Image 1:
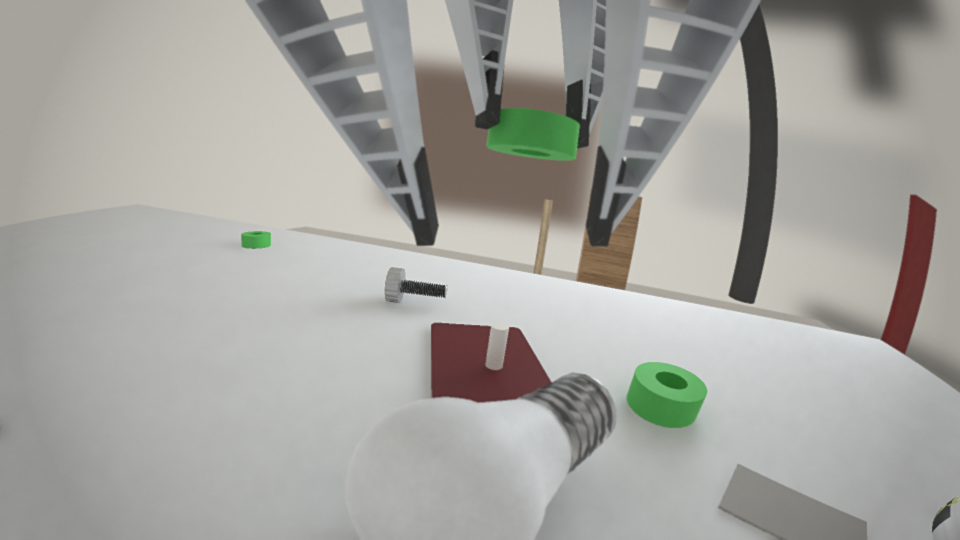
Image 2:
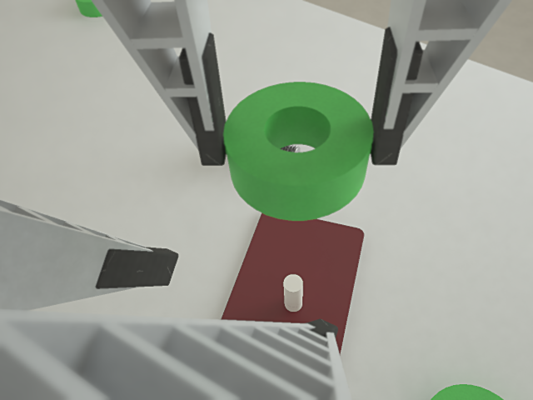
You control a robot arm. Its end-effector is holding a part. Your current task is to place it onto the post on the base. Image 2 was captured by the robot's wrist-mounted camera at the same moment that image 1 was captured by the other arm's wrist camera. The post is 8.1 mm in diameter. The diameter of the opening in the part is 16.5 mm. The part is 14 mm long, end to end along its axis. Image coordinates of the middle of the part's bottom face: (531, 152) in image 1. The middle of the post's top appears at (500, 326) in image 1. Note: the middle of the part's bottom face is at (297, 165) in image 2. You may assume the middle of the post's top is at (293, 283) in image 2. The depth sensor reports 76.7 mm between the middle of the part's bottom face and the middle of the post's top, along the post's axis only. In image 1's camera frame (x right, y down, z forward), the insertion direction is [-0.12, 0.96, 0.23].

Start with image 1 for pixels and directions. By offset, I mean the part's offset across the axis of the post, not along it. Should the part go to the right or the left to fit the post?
It should go to the left.

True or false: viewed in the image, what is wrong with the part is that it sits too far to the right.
True

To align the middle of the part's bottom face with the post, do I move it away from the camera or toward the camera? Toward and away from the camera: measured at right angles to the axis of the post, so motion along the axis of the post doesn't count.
Away
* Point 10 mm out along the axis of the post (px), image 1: (503, 305)
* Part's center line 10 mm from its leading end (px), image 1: (533, 129)
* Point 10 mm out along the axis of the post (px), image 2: (293, 271)
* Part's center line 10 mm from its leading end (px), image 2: (297, 139)
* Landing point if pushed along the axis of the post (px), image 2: (296, 289)
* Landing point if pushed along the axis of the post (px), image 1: (505, 328)

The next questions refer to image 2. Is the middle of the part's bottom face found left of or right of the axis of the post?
Right

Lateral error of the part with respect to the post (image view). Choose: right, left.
Right

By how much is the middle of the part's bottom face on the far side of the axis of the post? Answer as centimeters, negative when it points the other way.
-0.29

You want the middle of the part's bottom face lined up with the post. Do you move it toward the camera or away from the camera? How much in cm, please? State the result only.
Away, 0.29 cm
